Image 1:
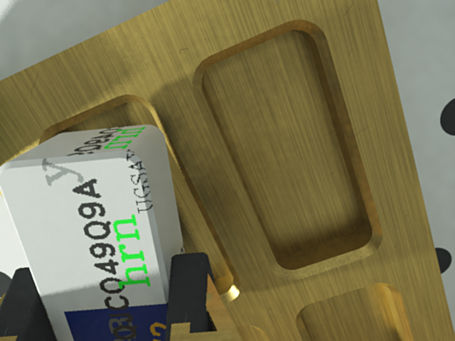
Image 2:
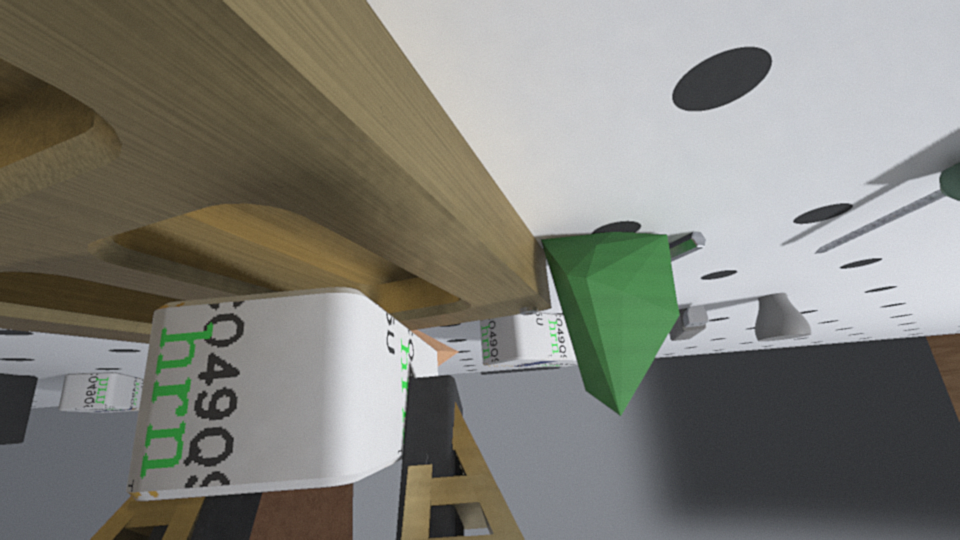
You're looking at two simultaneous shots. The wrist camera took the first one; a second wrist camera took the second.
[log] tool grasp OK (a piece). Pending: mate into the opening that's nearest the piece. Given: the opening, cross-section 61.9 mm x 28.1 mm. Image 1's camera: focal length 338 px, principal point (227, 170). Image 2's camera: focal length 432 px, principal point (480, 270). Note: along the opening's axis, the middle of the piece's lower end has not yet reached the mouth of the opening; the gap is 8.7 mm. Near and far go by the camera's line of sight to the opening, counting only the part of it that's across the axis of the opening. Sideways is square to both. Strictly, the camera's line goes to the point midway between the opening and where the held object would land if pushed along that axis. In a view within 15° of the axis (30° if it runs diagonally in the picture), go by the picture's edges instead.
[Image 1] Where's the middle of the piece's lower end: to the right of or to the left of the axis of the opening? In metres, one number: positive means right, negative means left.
-0.0013
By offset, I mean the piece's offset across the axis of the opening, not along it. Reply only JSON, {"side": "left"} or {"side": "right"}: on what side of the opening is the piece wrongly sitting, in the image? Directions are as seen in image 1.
{"side": "left"}
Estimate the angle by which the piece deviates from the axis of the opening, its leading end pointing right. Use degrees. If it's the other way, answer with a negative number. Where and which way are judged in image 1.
0
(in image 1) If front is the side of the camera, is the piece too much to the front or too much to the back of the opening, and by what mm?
Too much to the back, 1.3 mm.
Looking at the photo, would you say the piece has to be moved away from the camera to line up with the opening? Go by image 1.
No
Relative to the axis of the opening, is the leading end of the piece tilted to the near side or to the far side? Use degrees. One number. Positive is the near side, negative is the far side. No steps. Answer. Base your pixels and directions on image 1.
0
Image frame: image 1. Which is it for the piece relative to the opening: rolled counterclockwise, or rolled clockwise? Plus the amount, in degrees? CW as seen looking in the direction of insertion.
17° clockwise
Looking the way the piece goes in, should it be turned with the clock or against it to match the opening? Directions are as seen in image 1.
Against it
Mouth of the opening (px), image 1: (147, 223)
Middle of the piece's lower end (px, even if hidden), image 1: (133, 243)
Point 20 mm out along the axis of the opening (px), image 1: (127, 270)
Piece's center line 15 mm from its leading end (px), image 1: (113, 284)
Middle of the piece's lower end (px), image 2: (343, 334)
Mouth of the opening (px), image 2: (335, 288)
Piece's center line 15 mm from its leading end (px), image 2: (341, 424)
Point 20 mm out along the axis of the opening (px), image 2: (332, 402)
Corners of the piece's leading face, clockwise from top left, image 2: (153, 303), (351, 285), (434, 349), (339, 357)
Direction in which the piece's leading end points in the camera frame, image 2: [-0.08, -0.95, 0.31]
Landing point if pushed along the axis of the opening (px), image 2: (344, 287)
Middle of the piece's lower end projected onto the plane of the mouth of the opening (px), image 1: (141, 225)
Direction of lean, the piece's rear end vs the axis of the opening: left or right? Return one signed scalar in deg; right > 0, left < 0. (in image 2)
0
